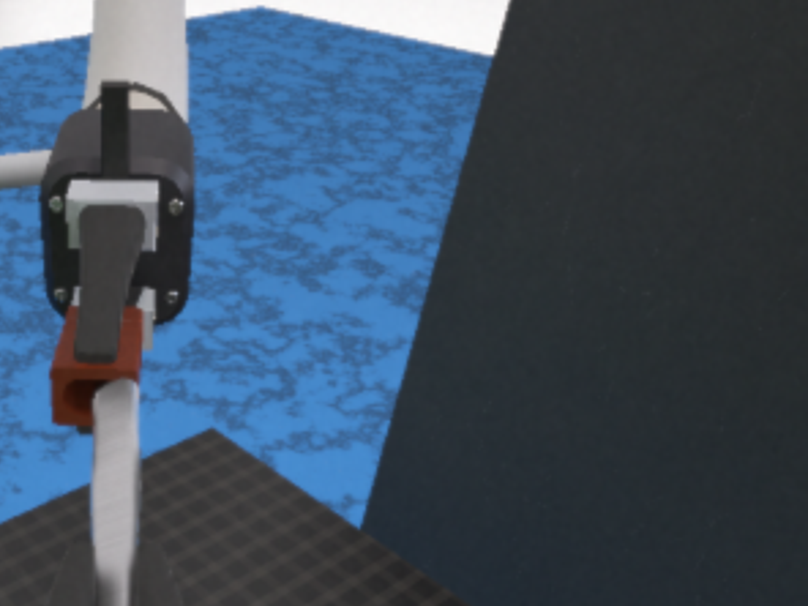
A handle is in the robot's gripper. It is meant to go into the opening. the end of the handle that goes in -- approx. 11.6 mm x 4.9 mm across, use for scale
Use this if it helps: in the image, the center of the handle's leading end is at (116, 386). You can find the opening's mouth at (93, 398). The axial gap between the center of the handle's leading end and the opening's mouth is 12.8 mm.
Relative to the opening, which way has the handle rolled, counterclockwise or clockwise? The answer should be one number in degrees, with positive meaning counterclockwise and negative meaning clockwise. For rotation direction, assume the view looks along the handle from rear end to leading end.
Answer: +24.4
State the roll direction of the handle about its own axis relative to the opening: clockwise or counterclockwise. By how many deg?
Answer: 24.4 degrees counterclockwise
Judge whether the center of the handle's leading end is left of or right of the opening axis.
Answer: right
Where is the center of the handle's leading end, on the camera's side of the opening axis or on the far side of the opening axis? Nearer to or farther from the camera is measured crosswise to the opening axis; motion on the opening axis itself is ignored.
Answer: camera's side
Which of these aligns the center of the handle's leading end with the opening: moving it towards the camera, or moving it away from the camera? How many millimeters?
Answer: 11 mm away
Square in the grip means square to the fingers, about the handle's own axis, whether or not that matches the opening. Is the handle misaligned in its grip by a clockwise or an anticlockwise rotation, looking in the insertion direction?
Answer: Anticlockwise
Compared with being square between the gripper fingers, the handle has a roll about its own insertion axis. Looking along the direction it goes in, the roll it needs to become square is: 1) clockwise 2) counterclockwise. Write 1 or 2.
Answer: 1
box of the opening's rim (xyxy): [62, 379, 125, 416]
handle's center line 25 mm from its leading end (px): (115, 433)
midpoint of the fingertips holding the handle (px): (115, 564)
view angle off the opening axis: 26.5 degrees
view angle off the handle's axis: 25.8 degrees
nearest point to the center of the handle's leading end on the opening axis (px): (89, 419)
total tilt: 3.5 degrees
